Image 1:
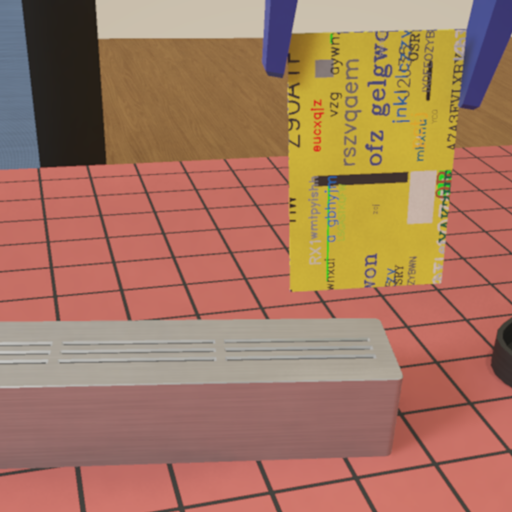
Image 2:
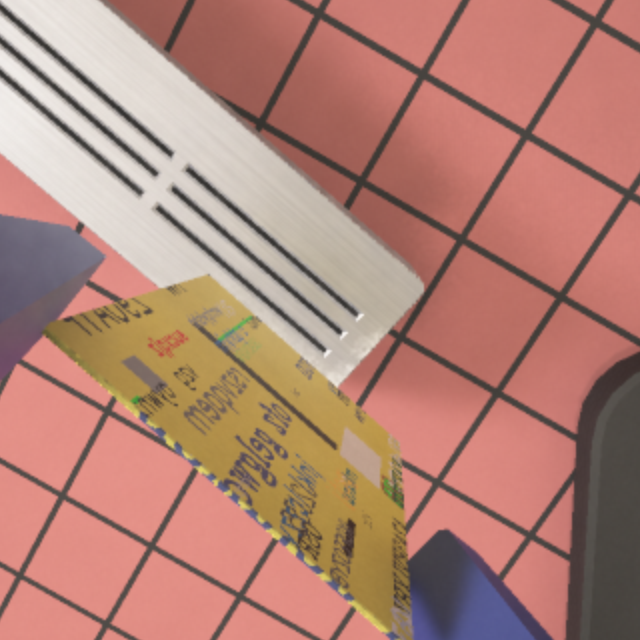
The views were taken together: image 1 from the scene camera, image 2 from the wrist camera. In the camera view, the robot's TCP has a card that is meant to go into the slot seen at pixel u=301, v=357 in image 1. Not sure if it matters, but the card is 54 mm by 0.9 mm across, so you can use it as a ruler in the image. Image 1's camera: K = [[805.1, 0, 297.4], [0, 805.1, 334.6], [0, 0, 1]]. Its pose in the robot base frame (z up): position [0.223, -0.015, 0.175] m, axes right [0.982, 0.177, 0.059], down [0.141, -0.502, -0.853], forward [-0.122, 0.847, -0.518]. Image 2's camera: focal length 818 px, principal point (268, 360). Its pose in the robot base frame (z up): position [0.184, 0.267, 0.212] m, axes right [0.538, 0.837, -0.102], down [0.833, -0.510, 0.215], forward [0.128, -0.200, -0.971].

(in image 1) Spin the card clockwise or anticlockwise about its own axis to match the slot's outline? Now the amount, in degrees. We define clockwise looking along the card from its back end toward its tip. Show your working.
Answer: Across its tip, its midline runs from (294, 291) to (437, 283)
Matched to the slot, that would run from (294, 291) to (436, 283)
So it's rolled about 0°
=> 0 deg
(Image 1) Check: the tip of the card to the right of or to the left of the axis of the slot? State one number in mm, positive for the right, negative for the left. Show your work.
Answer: Tip at (366, 287), slot at (301, 357)
Gap along the axis ≈ 28.6 mm
Pushed straight in, it lands at (358, 355)
Its miss has a component of 56.3 px to the right
Scale that way ≈ 2.71 px/mm
Offset = 56.3 / 2.71 = 20.8 mm
=> +20.8
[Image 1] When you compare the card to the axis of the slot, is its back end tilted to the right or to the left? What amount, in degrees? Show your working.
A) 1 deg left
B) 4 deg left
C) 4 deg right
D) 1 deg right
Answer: Tip at (366, 287)
50 mm back along its center line: (372, 149)
If it were straight, that would be at (382, 149)
The difference has a component of 9.7 px to the left
At about 3.12 px/mm, that's 9.7 / 3.12 = 3.1 mm
Its back end leans asin(3.1 / 50) = 4° that way, so its tip points to the right
=> B
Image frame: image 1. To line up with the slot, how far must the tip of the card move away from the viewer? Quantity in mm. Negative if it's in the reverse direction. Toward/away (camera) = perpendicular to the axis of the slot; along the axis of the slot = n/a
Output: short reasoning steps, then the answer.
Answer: Tip at (366, 287), slot at (301, 357)
Gap along the axis ≈ 28.6 mm
Pushed straight in, it lands at (358, 355)
Its miss has a component of 7.4 px away from the viewer
Scale that way ≈ 1.46 px/mm
Offset = 7.4 / 1.46 = 5.1 mm
=> -5.1
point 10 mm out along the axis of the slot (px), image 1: (303, 334)
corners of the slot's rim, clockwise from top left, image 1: (229, 357), (371, 355), (371, 357), (230, 359)
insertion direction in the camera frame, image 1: [-0.06, 0.85, 0.52]
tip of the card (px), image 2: (302, 359)
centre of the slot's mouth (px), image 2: (241, 280)
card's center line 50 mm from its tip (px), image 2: (270, 414)
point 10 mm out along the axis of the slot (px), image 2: (236, 285)
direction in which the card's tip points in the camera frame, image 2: [0.14, -0.17, 0.98]
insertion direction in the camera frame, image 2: [0.10, -0.22, 0.97]
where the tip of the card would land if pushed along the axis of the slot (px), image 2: (309, 334)
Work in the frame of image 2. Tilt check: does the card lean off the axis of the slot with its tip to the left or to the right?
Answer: right
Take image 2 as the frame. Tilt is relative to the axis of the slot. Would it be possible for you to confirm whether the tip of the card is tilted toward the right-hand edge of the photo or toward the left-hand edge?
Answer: It is tilted toward the right-hand edge.
